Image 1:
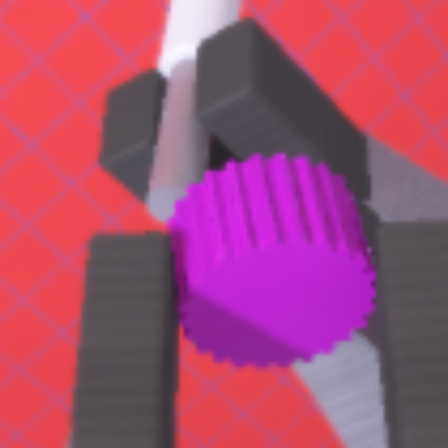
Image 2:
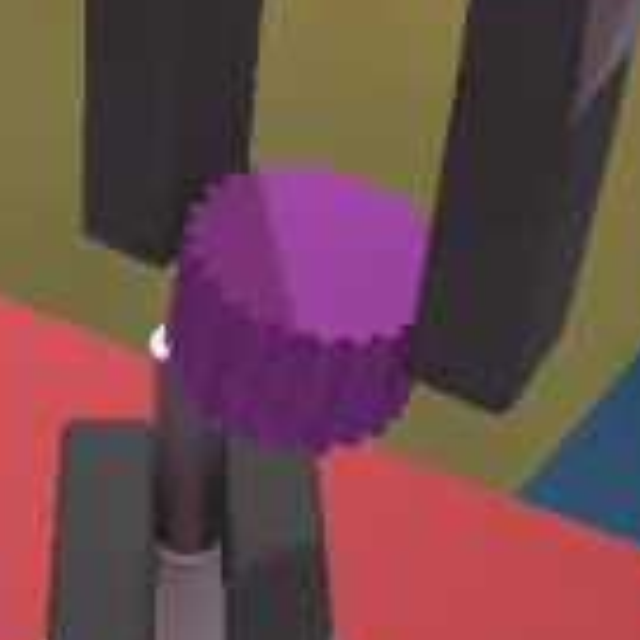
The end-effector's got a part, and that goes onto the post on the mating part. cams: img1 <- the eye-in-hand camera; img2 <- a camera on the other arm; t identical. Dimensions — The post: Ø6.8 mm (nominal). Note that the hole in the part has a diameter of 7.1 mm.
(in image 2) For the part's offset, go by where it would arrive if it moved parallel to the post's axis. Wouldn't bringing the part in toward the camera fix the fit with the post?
No

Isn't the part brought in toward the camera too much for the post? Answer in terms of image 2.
Yes

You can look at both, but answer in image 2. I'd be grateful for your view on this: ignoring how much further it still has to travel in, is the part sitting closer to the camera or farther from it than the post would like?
closer

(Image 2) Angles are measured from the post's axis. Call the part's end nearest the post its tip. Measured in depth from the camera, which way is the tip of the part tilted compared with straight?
Away from the camera

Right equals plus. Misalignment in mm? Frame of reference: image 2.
9.4 mm

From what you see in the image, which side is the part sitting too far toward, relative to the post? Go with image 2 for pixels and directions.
The right

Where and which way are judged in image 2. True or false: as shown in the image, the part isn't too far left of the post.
True

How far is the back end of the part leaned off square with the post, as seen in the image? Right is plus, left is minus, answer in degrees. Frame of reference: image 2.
10°
